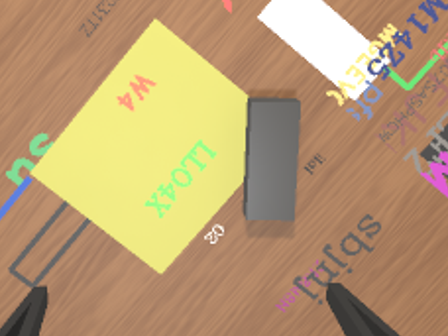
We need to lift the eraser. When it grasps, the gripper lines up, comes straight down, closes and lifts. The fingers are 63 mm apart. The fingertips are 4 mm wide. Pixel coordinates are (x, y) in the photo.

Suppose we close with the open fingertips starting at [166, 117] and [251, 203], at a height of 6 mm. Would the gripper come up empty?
Yes
